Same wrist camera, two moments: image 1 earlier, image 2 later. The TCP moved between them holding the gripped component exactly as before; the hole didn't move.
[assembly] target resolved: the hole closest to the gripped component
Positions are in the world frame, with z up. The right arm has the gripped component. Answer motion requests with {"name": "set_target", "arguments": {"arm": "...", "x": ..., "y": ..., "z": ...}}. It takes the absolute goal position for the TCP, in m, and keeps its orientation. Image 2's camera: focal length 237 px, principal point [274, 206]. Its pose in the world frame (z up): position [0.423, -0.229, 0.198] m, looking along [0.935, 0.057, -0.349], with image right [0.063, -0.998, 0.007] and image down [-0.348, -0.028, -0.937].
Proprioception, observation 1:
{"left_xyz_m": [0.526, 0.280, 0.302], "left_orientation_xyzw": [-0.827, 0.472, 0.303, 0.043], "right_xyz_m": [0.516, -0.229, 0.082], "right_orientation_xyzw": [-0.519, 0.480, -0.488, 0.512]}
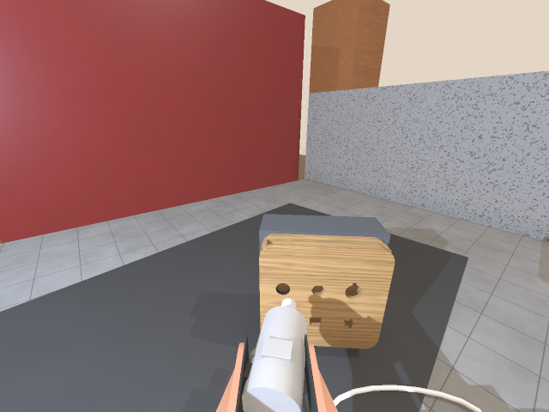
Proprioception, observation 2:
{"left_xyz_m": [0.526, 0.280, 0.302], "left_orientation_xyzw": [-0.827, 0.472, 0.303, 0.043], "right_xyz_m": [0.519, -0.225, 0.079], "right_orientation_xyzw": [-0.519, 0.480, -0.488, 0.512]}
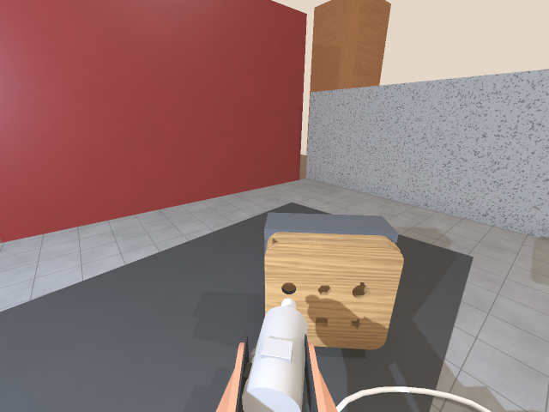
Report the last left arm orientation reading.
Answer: [-0.827, 0.472, 0.303, 0.043]
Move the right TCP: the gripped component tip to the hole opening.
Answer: {"name": "set_target", "arguments": {"arm": "right", "x": 0.541, "y": -0.225, "z": 0.074}}
